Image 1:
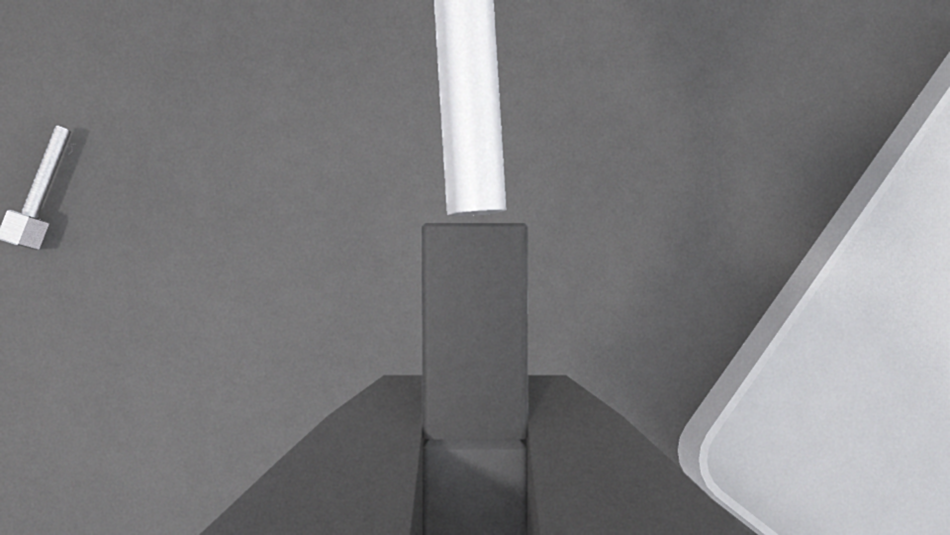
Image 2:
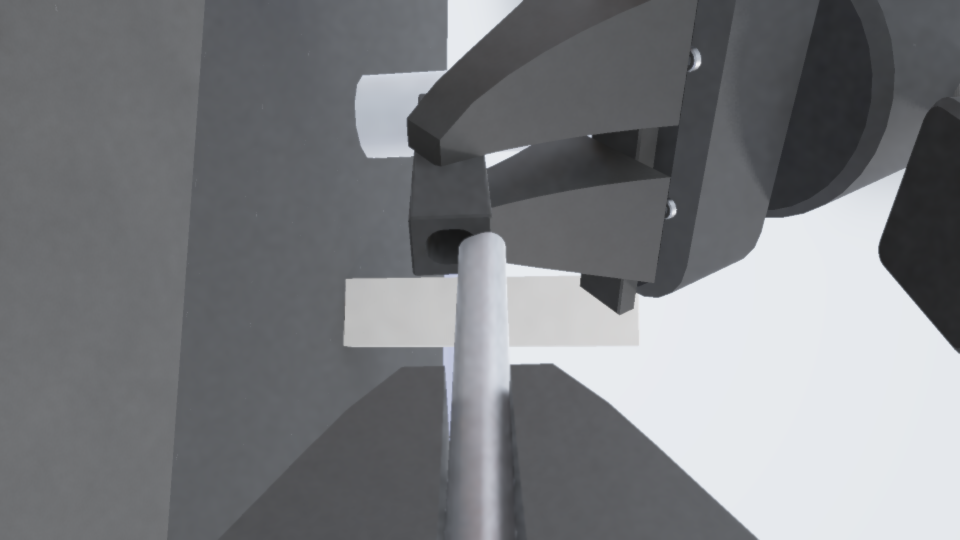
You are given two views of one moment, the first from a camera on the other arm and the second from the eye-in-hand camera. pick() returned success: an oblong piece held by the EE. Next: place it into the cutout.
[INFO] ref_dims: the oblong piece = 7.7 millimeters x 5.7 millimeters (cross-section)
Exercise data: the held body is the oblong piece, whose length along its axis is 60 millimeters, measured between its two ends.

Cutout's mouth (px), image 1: (475, 223)
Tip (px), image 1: (476, 212)
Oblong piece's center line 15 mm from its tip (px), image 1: (468, 76)
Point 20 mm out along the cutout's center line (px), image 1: (475, 50)
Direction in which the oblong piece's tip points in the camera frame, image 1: [0.06, 1.00, 0.00]
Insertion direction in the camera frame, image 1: [0.00, 1.00, 0.05]
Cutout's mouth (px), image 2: (451, 246)
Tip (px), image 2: (482, 248)
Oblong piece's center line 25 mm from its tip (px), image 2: (481, 358)
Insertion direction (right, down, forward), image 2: [-0.04, -0.56, 0.82]
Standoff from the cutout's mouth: 1 mm
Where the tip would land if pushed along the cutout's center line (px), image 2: (481, 245)
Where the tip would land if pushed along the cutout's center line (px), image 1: (476, 222)

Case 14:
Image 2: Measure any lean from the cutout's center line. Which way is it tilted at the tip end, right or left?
right

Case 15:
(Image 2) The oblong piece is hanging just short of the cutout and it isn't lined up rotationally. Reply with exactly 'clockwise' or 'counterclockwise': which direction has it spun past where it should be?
counterclockwise

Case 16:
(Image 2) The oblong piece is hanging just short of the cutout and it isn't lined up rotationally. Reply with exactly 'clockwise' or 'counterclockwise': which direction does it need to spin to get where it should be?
clockwise

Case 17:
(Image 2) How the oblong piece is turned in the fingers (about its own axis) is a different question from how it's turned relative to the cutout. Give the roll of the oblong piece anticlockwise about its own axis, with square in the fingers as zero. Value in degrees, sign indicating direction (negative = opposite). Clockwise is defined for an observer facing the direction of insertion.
21.2

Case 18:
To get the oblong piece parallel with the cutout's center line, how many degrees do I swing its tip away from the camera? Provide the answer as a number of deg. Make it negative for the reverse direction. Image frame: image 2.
3.4

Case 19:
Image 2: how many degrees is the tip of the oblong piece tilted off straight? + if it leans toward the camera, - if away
+3.4°

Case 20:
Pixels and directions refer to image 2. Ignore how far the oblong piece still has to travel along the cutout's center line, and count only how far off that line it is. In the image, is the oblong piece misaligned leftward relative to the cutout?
No

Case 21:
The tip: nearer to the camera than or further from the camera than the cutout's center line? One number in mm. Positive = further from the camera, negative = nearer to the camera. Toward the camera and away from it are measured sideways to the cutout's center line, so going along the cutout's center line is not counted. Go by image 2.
0

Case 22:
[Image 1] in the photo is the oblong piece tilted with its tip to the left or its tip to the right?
right

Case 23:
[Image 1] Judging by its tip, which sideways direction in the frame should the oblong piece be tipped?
Left
